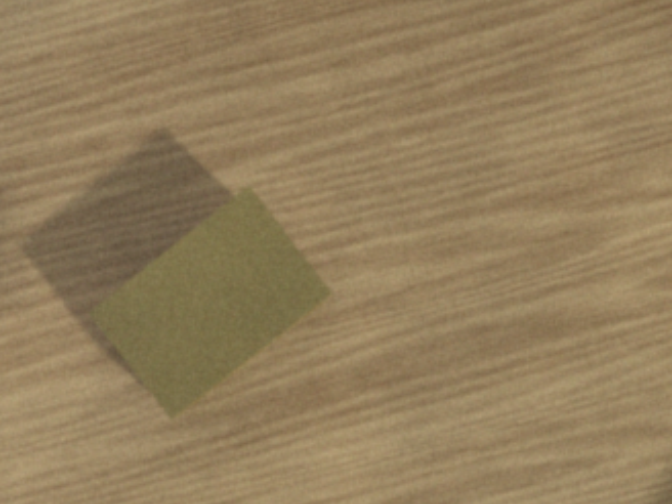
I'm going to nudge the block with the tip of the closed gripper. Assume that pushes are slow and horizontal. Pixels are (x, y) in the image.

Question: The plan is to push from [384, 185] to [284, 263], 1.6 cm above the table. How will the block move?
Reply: It slides along with almost no turn.
